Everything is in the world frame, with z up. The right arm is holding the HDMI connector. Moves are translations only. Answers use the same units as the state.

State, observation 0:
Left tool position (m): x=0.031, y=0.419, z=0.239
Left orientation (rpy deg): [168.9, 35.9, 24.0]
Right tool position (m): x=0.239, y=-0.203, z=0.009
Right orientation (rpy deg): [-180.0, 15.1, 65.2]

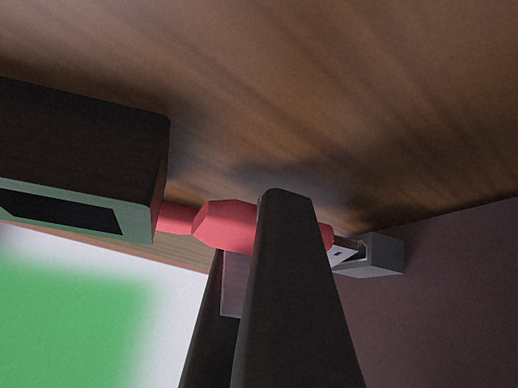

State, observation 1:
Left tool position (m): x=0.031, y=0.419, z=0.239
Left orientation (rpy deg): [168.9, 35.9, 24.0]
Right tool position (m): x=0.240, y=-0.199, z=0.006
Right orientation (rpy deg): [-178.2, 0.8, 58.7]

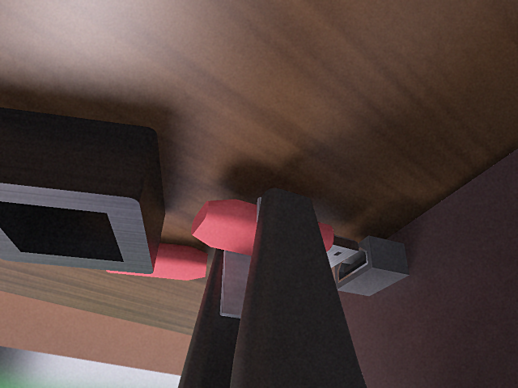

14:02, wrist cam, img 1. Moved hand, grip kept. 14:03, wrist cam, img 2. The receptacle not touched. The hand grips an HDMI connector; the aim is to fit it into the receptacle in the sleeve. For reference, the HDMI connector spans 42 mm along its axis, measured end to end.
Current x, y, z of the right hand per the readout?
x=0.240, y=-0.199, z=0.006
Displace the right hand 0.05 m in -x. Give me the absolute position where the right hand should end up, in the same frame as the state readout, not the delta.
x=0.190, y=-0.199, z=0.006
